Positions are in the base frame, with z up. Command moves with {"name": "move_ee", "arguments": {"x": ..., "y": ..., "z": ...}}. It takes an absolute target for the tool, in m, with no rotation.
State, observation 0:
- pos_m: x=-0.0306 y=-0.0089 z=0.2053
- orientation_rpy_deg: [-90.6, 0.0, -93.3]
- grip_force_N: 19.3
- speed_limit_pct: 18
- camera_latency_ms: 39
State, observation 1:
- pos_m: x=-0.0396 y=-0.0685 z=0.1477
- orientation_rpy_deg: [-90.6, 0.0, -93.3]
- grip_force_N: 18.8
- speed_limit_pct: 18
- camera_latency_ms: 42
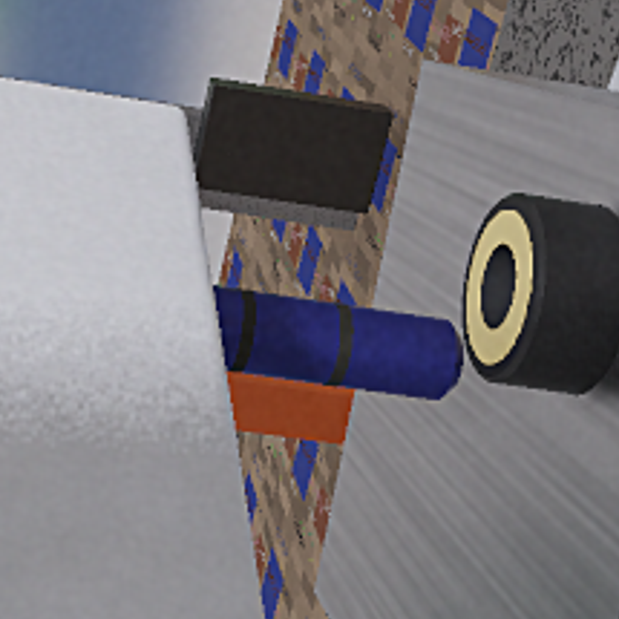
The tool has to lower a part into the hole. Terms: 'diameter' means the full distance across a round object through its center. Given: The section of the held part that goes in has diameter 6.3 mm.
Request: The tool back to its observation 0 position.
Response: {"name": "move_ee", "arguments": {"x": -0.0306, "y": -0.0089, "z": 0.2053}}
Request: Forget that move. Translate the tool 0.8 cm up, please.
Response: {"name": "move_ee", "arguments": {"x": -0.0396, "y": -0.0685, "z": 0.1557}}
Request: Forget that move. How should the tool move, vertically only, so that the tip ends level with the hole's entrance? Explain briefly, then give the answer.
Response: Now at x=-0.0396 y=-0.0685 z=0.1477
Move by x=0.0000 y=0.0000 z=-0.0016
x: -0.0396 + 0.0000 = -0.0396
y: -0.0685 + 0.0000 = -0.0685
z: 0.1477 - 0.0016 = 0.1461
Answer: {"name": "move_ee", "arguments": {"x": -0.0396, "y": -0.0685, "z": 0.1461}}
